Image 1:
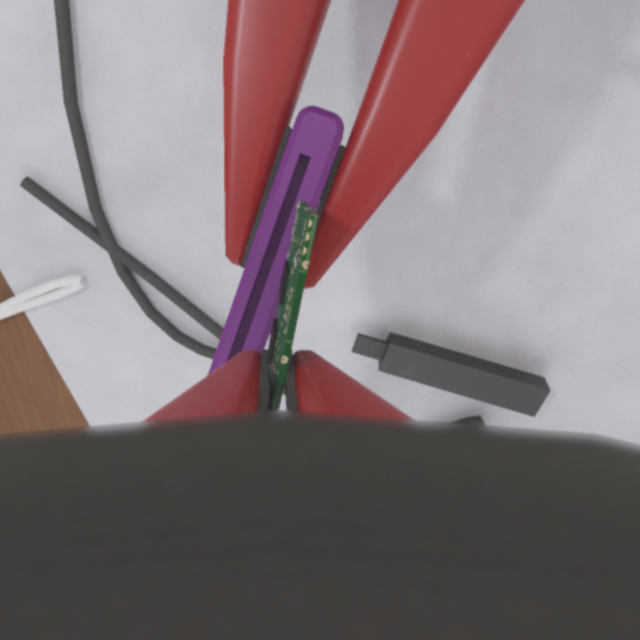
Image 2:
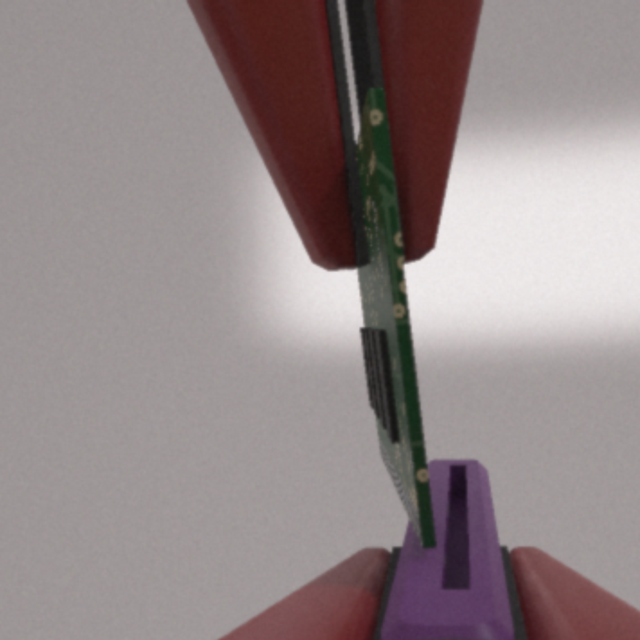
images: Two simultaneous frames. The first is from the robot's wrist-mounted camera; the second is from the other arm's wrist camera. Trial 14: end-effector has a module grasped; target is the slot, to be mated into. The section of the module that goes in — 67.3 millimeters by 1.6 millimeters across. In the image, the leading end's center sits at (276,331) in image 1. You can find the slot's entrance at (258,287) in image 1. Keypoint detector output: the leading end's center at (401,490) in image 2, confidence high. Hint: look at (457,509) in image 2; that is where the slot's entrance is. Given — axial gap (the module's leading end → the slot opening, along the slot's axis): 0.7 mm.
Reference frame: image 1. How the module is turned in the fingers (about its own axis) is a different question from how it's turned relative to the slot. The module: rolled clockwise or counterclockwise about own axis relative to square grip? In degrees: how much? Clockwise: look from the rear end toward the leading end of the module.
clockwise, 11 deg
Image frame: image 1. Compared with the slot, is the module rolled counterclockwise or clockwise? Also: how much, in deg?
counterclockwise, 9 deg
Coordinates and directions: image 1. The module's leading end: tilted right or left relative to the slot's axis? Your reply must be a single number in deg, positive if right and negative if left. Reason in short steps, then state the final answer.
Leading end at (276,331)
30 mm back along its center line: (276,370)
If it were straight, that would be at (262,365)
The difference has a component of 13.9 px right
At about 4.76 px/mm, that's 13.9 / 4.76 = 2.9 mm
Its rear end leans asin(2.9 / 30) = 6° that way, so its leading end points left
=> -6
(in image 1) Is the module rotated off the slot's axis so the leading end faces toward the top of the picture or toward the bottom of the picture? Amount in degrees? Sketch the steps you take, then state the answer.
Leading end at (276,331)
30 mm back along its center line: (276,370)
If it were straight, that would be at (262,365)
The difference has a component of 4.7 px toward the bottom of the picture
At about 4.56 px/mm, that's 4.7 / 4.56 = 1.0 mm
Its rear end leans asin(1.0 / 30) = 2° that way, so its leading end points toward the top of the picture
=> up, 2 deg
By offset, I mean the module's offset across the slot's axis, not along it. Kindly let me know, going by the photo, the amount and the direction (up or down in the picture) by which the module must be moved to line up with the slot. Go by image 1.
Up, 11.4 mm
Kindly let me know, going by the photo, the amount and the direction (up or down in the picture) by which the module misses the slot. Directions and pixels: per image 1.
Down, 11.4 mm
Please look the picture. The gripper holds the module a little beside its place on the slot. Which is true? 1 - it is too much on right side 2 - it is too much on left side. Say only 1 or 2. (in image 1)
1
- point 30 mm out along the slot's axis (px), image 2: (456,281)
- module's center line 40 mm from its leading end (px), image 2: (366,204)
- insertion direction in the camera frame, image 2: [0.01, 0.97, 0.24]
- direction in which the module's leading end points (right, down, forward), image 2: [0.11, 0.97, 0.23]
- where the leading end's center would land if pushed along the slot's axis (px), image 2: (401,495)
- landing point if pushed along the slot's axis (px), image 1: (276,330)
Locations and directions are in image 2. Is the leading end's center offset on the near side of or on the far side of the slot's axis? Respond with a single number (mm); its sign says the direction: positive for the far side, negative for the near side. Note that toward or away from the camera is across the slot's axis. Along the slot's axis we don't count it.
9.5
